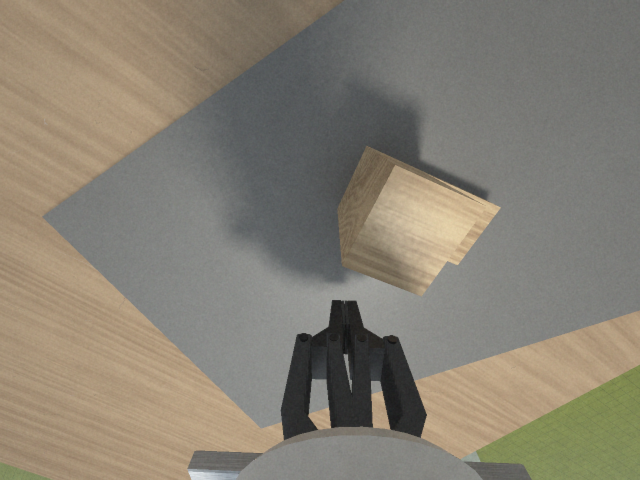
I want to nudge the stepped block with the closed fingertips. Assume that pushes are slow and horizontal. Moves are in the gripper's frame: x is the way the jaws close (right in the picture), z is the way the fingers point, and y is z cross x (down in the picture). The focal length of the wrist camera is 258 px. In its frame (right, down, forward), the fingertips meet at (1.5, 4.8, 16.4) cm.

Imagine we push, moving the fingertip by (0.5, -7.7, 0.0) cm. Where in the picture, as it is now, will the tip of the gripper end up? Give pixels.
(357, 197)

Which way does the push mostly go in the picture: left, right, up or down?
up

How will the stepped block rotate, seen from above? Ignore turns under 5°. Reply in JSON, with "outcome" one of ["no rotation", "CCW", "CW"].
{"outcome": "CW"}
